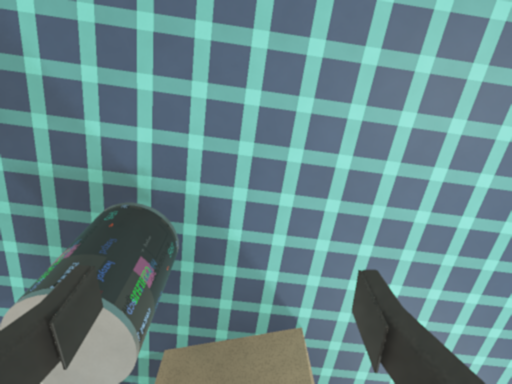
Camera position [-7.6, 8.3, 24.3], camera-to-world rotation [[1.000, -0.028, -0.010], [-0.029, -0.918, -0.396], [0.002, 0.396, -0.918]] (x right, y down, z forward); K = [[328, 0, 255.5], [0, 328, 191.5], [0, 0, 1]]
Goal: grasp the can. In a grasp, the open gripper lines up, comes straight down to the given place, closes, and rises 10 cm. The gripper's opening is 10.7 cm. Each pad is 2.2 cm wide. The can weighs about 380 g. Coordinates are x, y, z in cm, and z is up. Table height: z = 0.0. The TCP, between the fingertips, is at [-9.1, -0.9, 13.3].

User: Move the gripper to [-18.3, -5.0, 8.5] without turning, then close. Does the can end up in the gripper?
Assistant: Yes

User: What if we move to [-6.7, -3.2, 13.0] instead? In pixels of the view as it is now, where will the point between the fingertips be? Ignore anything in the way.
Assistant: [282, 324]

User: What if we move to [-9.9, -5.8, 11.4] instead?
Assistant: [221, 339]

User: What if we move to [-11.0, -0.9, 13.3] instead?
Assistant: [181, 289]

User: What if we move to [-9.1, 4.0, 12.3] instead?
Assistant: [221, 171]

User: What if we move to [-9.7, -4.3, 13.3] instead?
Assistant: [219, 348]

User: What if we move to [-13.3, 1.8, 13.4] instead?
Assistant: [113, 236]

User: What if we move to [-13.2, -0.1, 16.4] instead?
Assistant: [92, 334]

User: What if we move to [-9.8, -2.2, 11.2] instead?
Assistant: [218, 282]
